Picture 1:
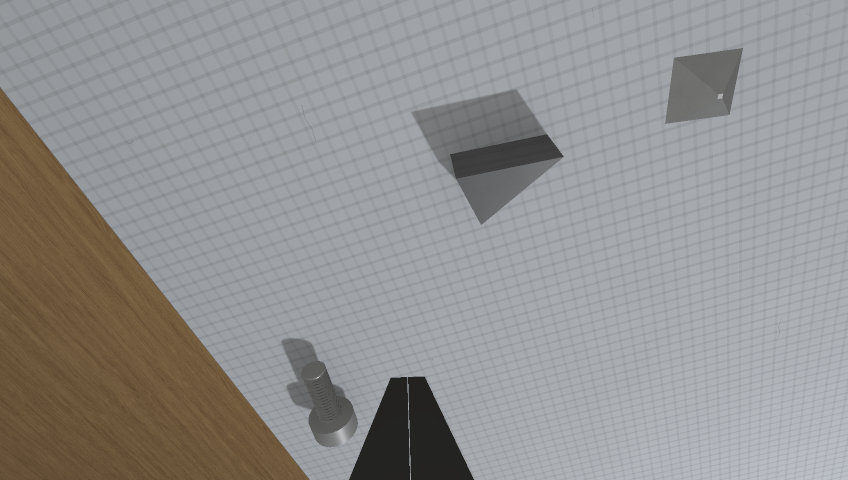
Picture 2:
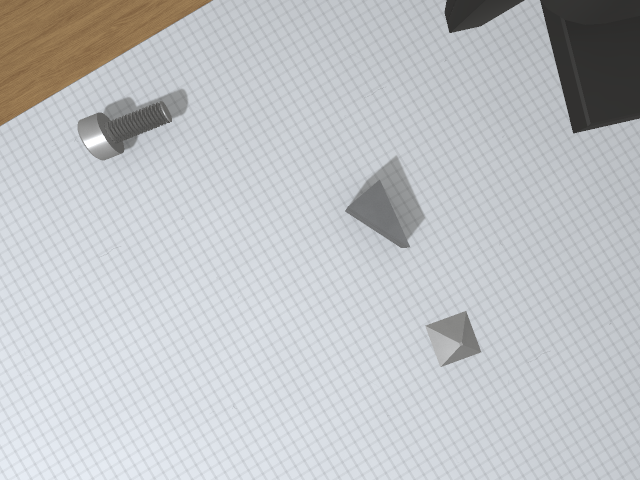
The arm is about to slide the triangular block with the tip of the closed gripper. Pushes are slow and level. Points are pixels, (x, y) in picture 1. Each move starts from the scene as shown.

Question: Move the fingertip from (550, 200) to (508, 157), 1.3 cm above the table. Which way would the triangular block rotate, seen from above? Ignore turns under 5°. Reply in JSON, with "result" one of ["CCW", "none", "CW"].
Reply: {"result": "CCW"}

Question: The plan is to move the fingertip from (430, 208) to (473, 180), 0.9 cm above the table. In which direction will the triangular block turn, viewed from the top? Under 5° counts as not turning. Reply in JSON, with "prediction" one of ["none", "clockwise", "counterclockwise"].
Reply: {"prediction": "none"}
